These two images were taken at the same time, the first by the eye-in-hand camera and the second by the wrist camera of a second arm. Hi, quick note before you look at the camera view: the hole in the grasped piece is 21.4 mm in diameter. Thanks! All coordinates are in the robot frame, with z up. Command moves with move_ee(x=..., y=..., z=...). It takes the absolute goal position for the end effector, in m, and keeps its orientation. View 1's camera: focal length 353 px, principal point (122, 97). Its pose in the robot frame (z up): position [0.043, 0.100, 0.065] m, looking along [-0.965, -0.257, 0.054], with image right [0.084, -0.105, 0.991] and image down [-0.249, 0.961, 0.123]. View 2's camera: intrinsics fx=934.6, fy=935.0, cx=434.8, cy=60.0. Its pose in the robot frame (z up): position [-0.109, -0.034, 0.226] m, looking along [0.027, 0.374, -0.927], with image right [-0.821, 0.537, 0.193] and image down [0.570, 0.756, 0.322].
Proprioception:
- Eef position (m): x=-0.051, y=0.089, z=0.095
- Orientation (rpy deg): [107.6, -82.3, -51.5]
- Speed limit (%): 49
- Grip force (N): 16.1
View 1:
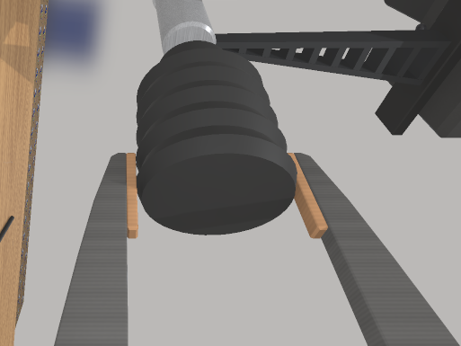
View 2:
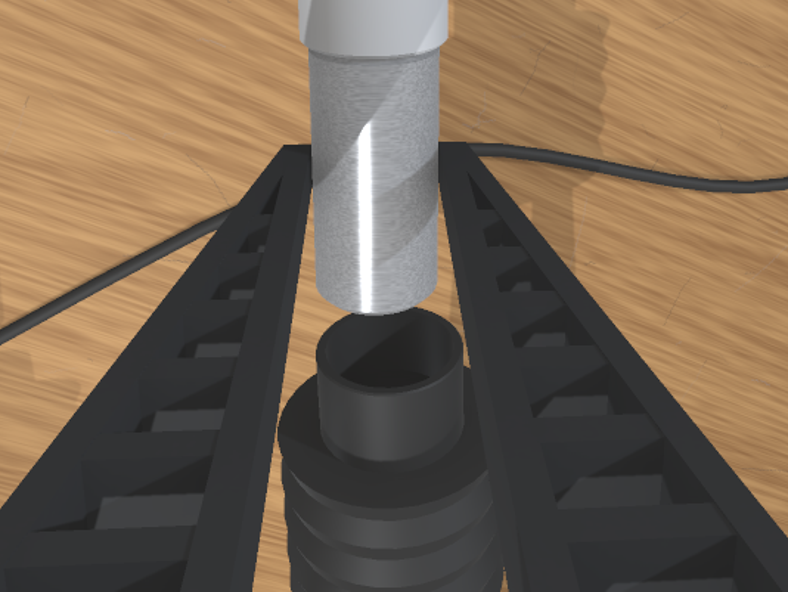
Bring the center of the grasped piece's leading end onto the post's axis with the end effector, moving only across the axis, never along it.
move_ee(x=-0.049, y=0.088, z=0.095)
